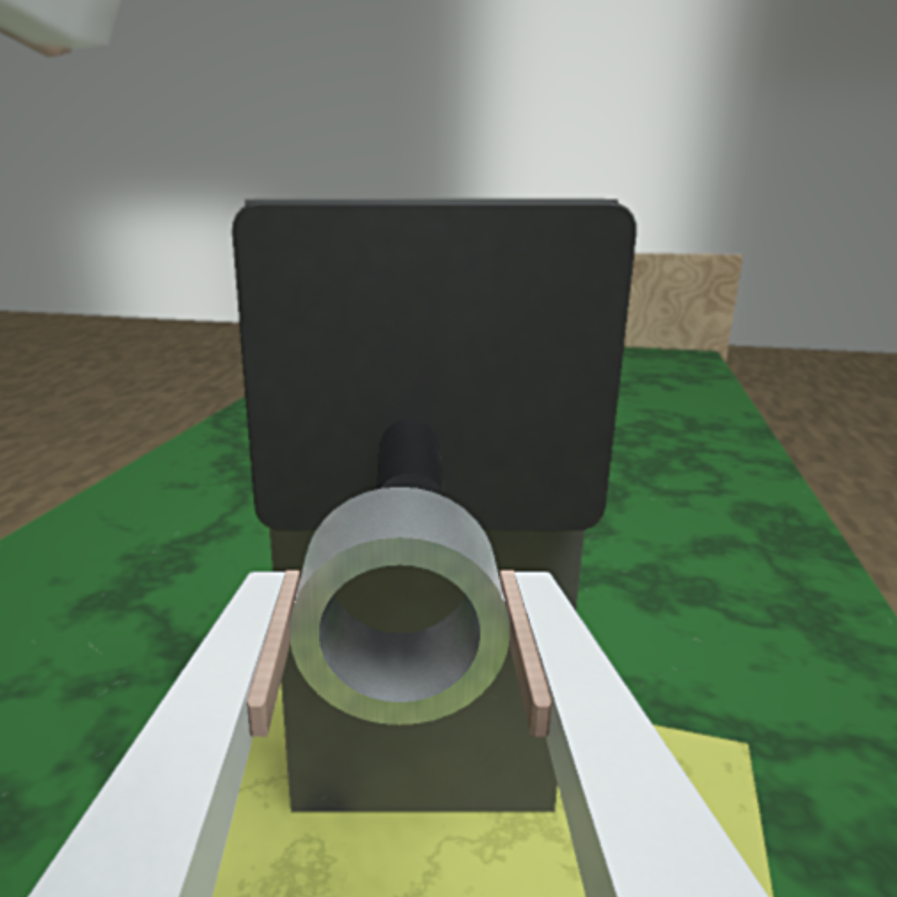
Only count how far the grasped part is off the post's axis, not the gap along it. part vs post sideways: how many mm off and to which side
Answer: 2 mm, left
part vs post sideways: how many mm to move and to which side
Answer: 2 mm, right
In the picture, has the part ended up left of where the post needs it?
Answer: Yes
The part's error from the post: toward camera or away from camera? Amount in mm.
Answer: Away from camera, 2 mm.
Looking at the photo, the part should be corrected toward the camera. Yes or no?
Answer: Yes
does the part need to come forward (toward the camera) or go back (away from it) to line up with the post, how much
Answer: forward, 2 mm
